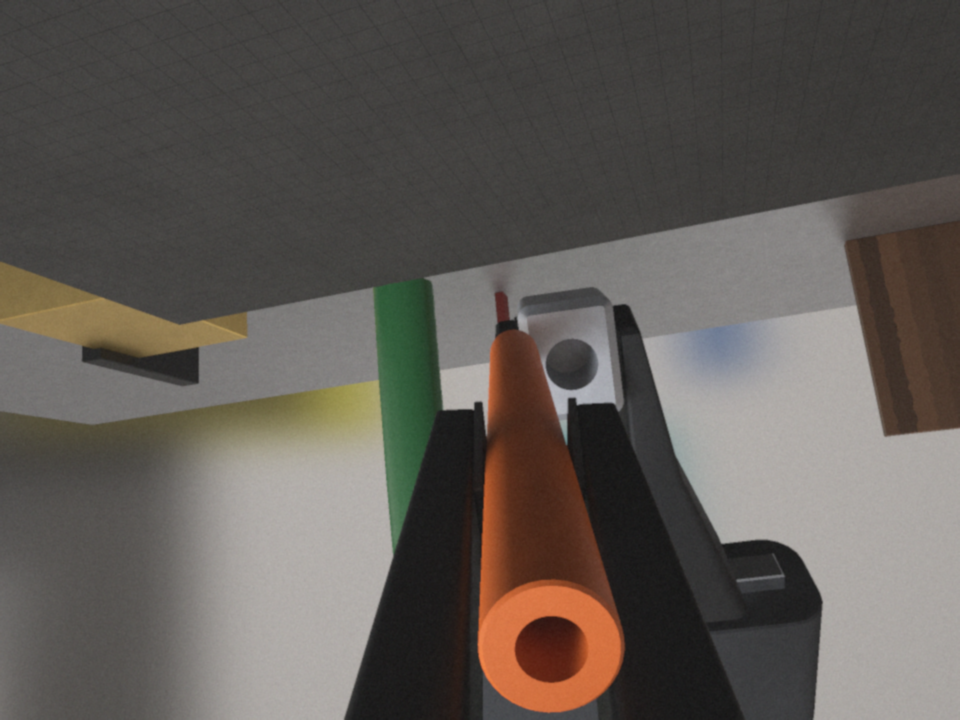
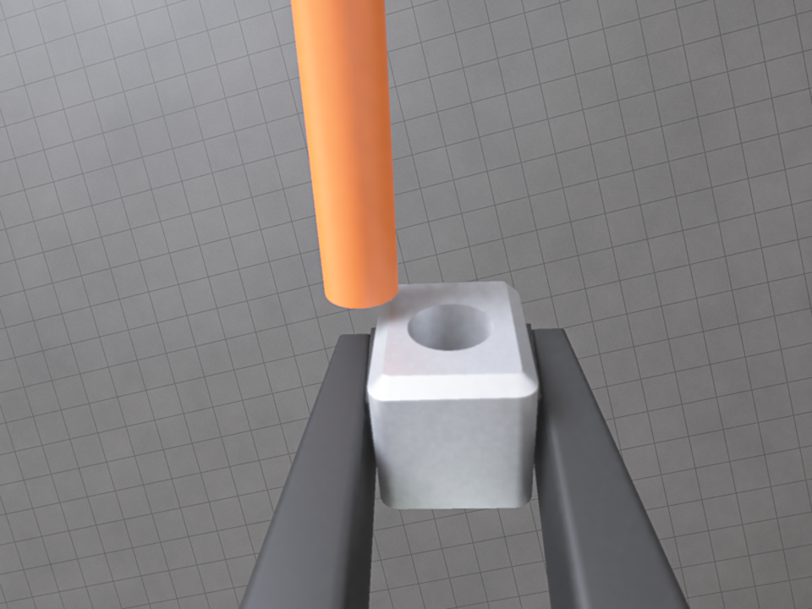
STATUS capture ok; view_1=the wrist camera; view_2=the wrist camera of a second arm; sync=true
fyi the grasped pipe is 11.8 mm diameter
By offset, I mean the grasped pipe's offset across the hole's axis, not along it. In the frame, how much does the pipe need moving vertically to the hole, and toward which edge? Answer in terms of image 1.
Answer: 3.5 mm, toward the bottom edge
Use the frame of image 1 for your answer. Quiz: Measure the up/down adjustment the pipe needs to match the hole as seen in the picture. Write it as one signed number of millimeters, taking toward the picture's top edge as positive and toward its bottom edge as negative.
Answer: -3.5 mm
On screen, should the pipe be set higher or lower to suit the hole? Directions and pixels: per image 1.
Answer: lower
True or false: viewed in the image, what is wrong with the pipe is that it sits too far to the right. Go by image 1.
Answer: False
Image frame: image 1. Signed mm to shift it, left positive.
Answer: -14.5 mm
